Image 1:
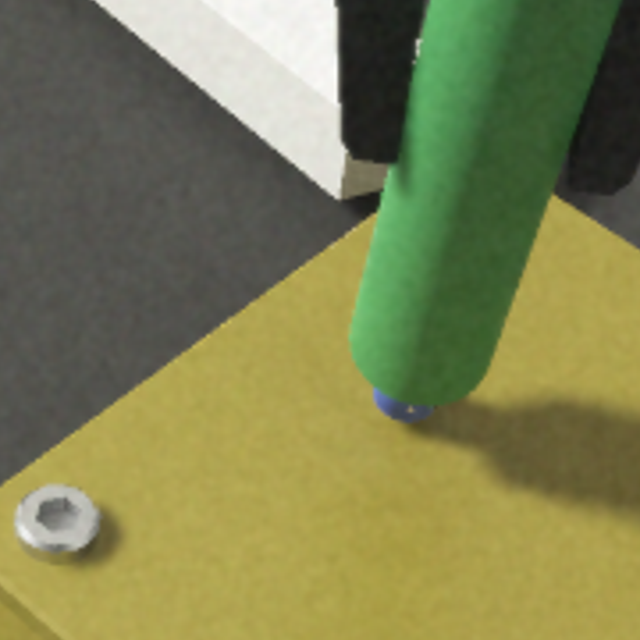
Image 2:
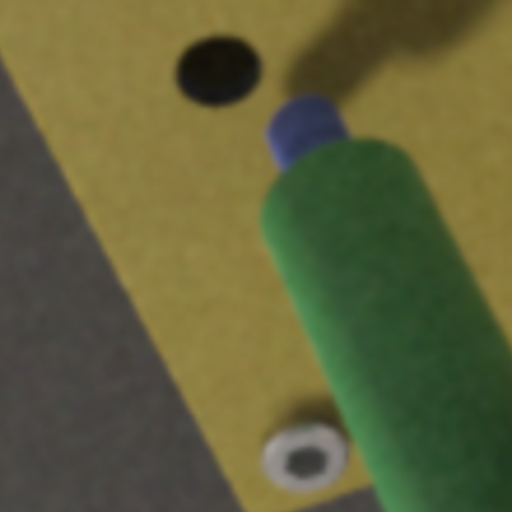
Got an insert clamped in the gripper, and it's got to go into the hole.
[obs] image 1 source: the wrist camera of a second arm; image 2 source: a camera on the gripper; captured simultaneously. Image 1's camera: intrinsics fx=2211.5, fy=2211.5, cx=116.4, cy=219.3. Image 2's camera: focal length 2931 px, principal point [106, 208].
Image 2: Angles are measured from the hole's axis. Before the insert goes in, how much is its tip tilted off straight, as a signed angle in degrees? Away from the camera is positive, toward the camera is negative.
-6.5°
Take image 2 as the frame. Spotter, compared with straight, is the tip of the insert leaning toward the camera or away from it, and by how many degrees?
Toward the camera, 6.5°
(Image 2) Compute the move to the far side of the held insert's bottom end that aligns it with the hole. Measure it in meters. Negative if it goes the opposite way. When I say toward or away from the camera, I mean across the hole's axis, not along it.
-0.004
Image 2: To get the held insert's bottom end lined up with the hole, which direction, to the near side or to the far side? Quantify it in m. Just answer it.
0.004 m to the near side
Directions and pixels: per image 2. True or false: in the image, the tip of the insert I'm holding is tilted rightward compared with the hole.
False
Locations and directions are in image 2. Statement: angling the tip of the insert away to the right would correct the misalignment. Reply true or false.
true
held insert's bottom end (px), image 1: [405, 395]
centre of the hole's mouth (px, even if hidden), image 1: [406, 352]
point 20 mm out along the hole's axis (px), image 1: [445, 147]
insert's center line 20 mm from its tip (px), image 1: [452, 238]
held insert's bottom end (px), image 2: [302, 124]
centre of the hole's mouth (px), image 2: [218, 71]
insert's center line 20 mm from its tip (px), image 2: [416, 359]
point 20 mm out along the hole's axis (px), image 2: [255, 287]
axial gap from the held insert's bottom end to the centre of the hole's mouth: 0.002 m
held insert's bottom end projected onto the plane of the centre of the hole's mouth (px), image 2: [299, 108]
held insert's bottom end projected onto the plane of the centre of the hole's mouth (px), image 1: [401, 410]
